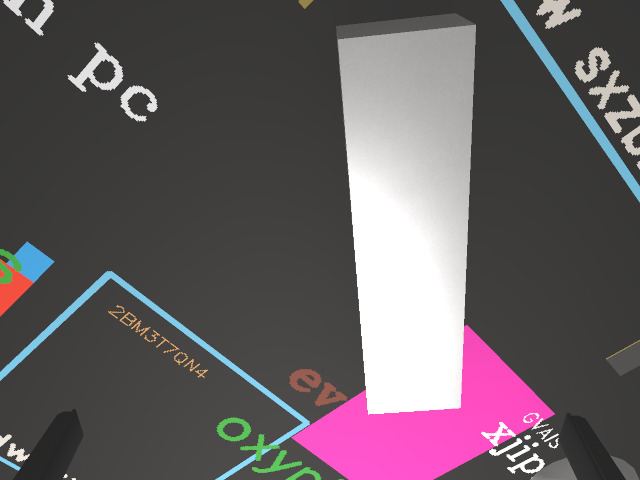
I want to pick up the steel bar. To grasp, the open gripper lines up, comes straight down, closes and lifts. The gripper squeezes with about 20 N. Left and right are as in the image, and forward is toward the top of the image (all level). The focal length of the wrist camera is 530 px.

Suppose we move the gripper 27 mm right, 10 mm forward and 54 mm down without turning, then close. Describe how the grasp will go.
The fingers miss it, and close on air.

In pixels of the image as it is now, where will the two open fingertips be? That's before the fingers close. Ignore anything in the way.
[233, 259] and [590, 262]

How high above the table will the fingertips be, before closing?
30 mm
